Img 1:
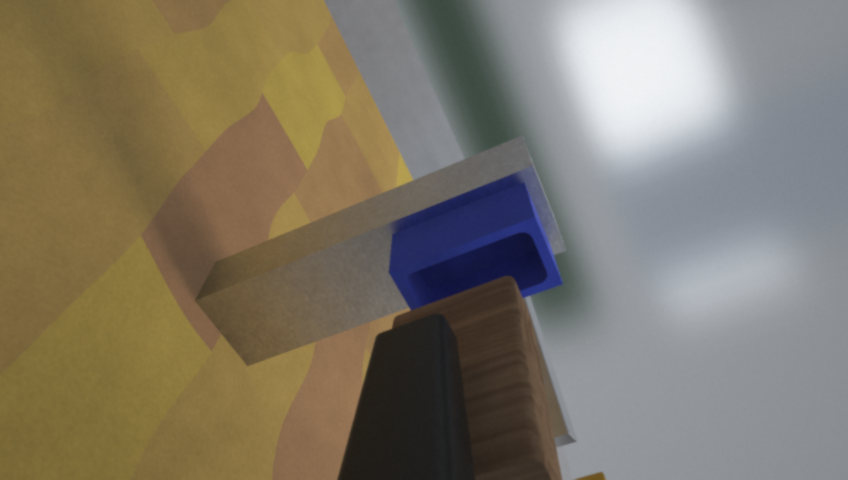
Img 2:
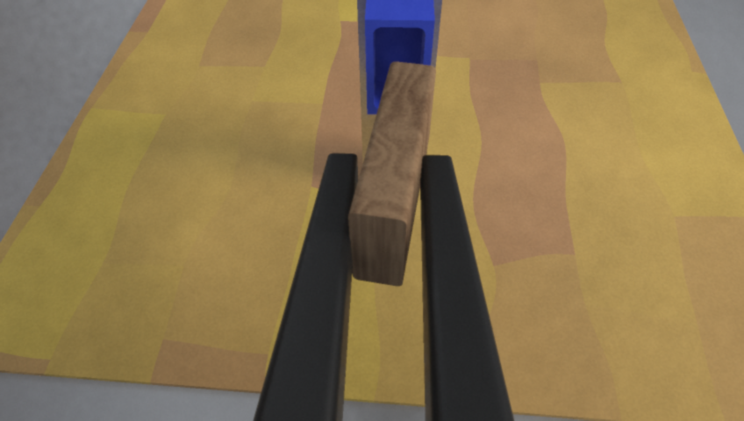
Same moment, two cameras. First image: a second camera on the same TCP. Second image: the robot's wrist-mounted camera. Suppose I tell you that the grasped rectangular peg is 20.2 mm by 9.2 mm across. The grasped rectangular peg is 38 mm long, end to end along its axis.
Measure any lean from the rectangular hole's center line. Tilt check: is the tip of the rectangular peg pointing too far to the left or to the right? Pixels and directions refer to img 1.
right

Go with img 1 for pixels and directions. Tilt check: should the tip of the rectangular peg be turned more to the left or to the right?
left

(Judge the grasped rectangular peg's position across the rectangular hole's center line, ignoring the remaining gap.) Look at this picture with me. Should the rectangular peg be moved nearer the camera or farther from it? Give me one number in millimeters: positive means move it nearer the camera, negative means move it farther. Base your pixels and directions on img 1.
+3.9 mm

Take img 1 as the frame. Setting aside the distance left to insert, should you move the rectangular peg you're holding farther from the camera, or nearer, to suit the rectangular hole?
Nearer

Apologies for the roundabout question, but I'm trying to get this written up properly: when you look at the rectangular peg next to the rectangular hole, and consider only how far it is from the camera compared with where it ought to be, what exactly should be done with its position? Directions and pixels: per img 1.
Move it closer to the camera

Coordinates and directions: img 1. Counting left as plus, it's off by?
2.9 mm

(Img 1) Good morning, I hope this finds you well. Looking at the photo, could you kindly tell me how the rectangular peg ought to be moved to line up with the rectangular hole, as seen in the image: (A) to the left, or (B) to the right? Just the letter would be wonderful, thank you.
B

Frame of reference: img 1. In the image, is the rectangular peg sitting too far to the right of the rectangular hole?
No

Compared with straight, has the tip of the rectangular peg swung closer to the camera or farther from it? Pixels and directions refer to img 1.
farther
